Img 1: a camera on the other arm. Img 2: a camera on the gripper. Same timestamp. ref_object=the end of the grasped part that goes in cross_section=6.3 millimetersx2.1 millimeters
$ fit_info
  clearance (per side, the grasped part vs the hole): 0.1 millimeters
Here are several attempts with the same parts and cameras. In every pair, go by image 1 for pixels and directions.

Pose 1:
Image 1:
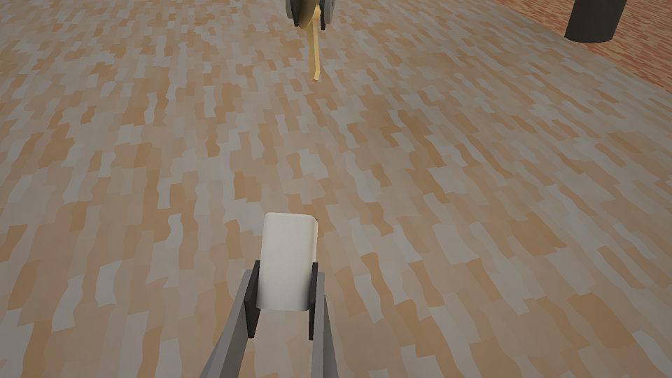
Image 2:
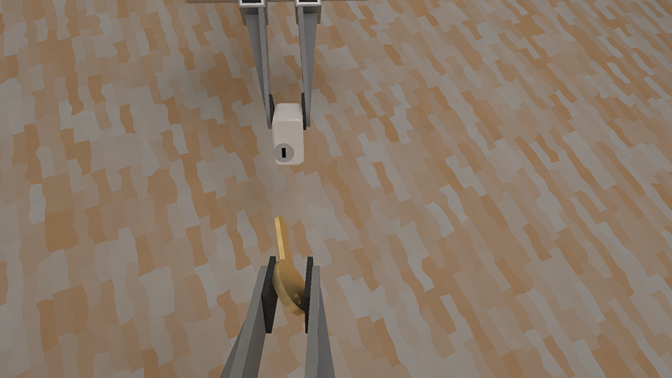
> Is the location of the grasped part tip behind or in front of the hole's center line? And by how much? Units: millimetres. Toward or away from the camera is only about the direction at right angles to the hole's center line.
Behind, 3.7 mm

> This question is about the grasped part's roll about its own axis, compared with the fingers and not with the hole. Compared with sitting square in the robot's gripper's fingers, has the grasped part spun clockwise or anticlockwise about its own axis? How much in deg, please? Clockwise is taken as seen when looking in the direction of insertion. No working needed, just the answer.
Anticlockwise, 31 degrees

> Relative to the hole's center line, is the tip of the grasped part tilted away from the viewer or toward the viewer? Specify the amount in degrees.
Toward, 6 degrees

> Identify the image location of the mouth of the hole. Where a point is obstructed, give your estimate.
[303, 218]

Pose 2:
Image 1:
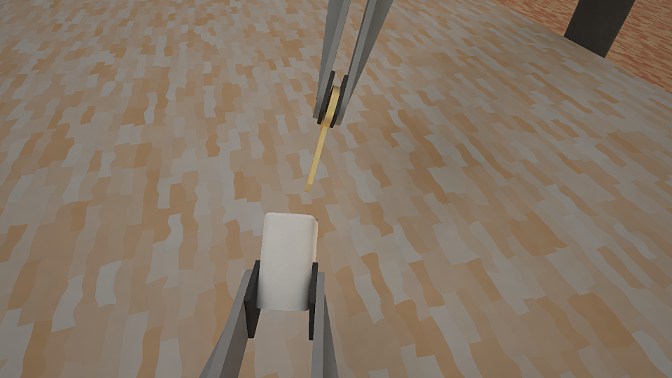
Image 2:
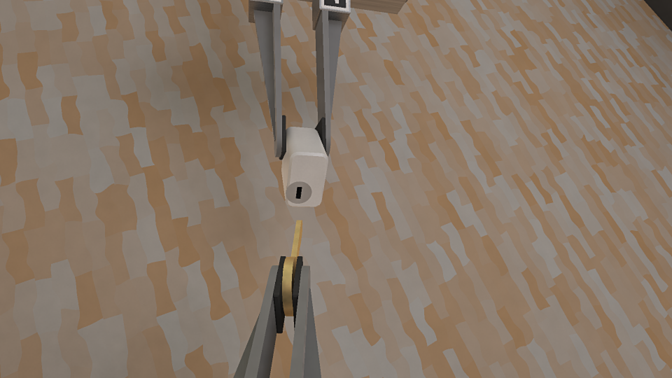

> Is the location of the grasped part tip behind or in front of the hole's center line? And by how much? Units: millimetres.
Behind, 7.9 mm

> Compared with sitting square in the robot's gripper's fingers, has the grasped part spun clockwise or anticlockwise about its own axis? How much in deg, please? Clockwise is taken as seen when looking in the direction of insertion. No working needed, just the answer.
Anticlockwise, 3 degrees

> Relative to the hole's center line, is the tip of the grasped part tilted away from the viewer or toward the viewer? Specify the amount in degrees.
Away, 1 degree

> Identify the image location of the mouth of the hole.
[303, 218]

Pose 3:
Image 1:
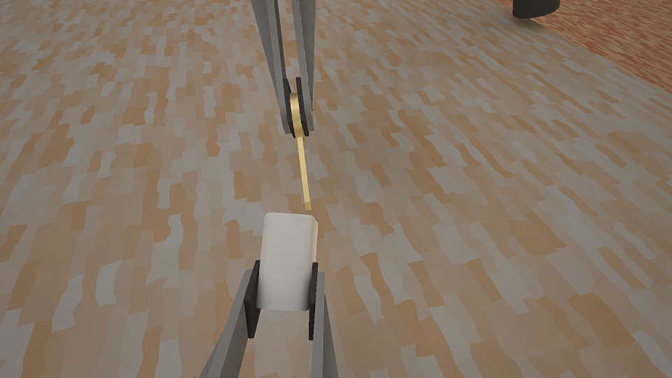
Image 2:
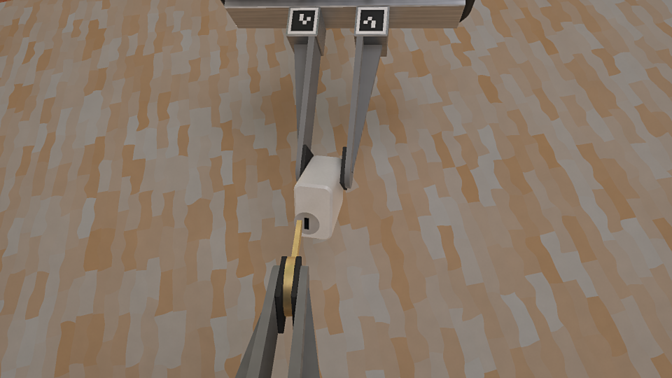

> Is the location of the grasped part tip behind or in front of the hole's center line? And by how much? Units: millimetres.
In front, 2.9 mm

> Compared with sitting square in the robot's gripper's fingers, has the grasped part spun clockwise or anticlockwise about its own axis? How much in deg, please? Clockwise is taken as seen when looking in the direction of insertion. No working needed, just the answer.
0 degrees

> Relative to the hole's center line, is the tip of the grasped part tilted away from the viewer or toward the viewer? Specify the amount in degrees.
Toward, 2 degrees

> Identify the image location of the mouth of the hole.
[303, 218]

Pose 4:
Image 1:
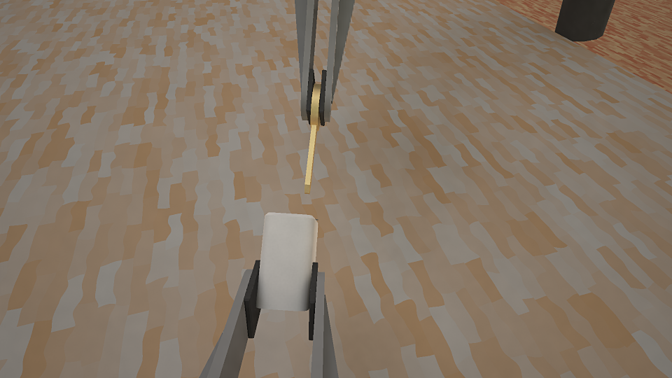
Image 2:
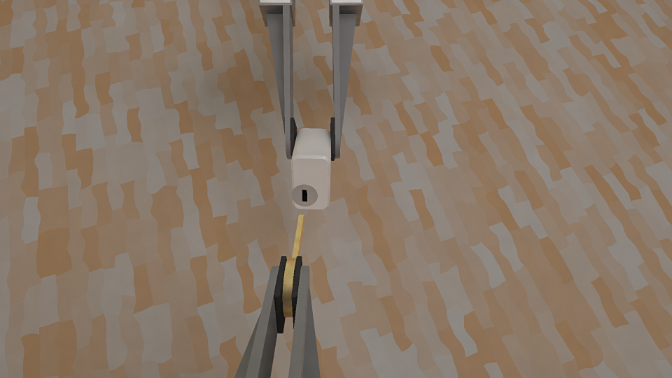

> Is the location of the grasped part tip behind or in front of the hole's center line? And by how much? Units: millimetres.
Behind, 3.5 mm

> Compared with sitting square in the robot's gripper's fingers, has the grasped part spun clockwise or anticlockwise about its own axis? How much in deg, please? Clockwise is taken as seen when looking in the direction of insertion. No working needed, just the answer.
0 degrees

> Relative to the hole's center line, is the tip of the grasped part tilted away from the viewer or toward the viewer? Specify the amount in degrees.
Toward, 3 degrees

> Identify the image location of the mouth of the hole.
[303, 218]

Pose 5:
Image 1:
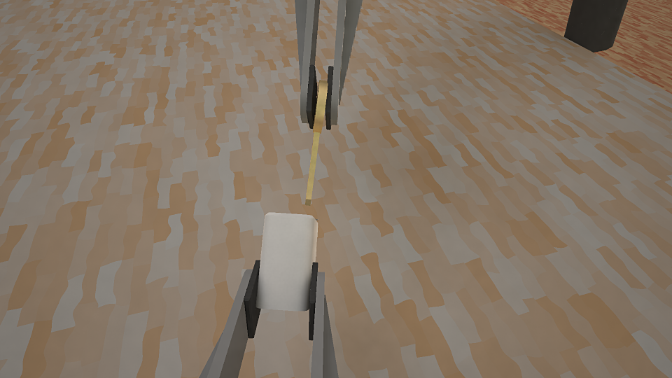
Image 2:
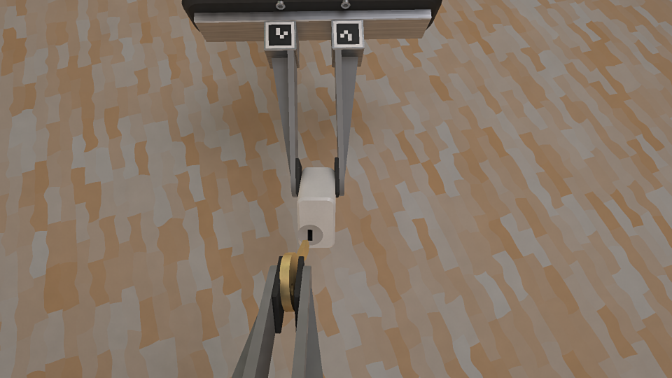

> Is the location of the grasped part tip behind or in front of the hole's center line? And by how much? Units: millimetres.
Behind, 0.7 mm

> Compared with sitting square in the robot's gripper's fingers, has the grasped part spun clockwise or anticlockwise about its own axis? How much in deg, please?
Anticlockwise, 6 degrees

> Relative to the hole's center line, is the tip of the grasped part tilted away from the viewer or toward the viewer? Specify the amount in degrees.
Away, 20 degrees

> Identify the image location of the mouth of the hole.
[303, 218]

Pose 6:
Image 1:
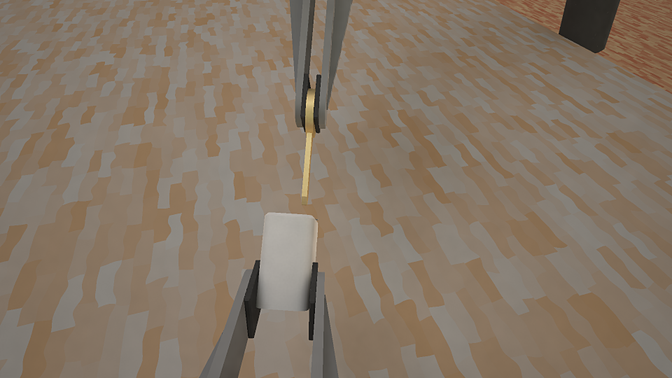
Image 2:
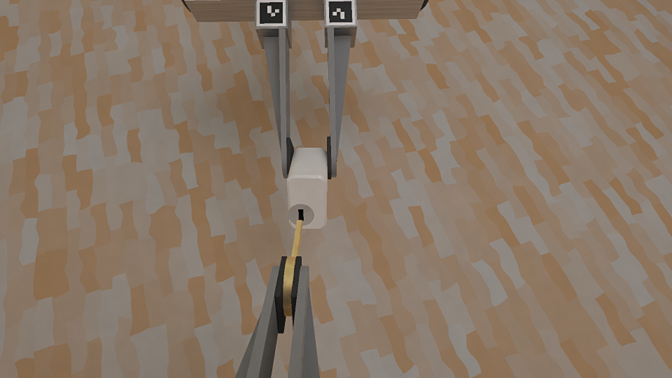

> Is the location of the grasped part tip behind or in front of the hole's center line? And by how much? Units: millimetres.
0.0 mm

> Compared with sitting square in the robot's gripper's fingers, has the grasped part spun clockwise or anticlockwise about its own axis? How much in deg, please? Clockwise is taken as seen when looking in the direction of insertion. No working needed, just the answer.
0 degrees

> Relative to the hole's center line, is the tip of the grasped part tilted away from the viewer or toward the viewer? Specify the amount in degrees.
0 degrees

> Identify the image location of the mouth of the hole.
[303, 218]
